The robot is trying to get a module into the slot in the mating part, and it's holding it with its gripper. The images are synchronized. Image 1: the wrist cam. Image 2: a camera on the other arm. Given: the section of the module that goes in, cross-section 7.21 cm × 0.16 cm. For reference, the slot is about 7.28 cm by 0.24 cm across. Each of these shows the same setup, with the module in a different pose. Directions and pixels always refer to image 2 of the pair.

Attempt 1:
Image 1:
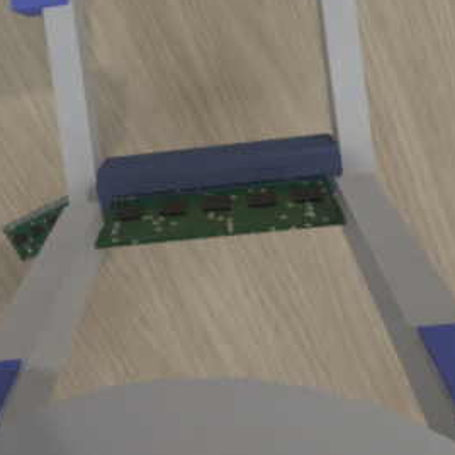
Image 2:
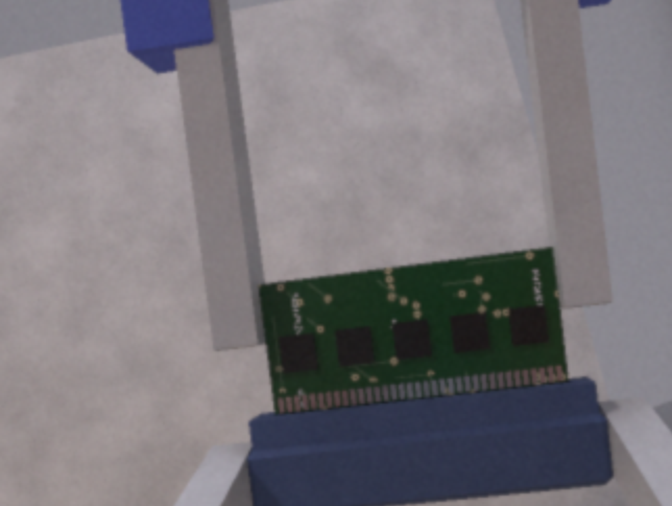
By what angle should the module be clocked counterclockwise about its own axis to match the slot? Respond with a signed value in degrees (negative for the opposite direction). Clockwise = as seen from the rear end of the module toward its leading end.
0
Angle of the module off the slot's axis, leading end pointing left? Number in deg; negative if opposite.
0
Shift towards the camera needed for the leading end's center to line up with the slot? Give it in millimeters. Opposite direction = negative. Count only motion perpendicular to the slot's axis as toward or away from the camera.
0.0
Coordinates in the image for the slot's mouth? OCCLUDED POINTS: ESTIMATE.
(419, 398)
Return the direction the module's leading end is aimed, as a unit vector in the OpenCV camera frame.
[0.12, 0.99, 0.03]

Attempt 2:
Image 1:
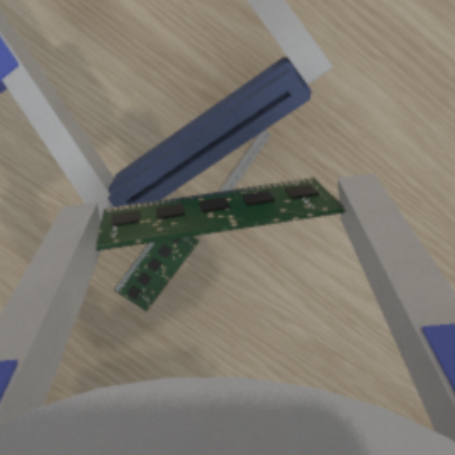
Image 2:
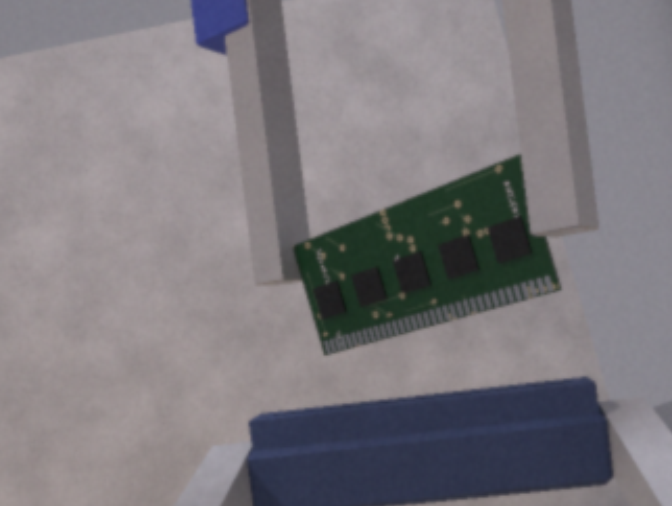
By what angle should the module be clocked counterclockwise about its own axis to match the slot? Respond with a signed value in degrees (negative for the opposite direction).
29
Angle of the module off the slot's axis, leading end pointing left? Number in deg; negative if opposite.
-9
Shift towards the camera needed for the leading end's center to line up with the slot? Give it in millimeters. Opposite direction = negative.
9.3
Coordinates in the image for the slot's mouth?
(419, 398)
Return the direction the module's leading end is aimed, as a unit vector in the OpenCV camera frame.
[0.28, 0.96, 0.00]
